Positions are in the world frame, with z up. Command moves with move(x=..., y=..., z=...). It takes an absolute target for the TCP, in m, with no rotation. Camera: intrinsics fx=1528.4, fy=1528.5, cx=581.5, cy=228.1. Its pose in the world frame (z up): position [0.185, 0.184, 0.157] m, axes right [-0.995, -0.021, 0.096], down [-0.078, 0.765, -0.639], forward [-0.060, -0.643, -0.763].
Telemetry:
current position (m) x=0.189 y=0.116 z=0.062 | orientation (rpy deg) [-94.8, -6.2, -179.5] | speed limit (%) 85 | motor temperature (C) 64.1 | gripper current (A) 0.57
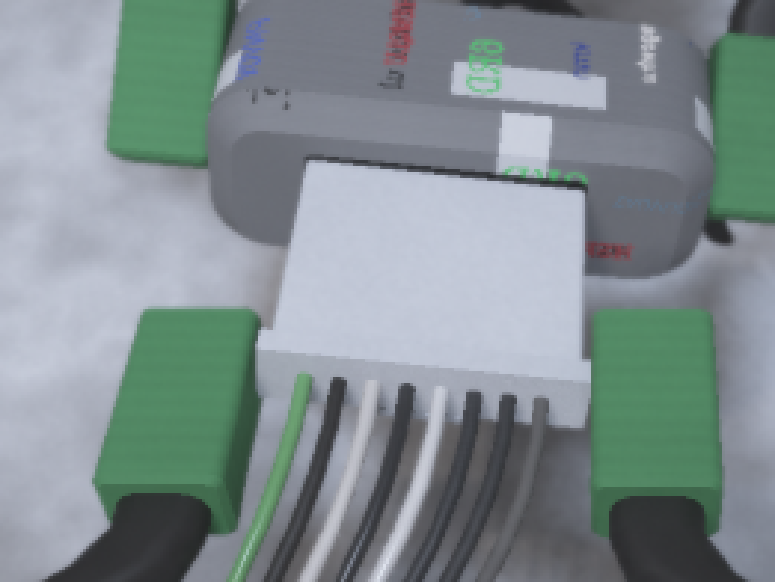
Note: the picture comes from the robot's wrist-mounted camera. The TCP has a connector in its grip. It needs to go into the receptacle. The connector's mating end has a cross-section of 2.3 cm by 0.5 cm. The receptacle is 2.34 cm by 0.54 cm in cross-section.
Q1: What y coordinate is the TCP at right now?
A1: 0.116 m
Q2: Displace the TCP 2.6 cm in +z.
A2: move(x=0.189, y=0.116, z=0.088)
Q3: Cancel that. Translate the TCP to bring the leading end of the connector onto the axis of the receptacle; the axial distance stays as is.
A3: move(x=0.189, y=0.116, z=0.062)
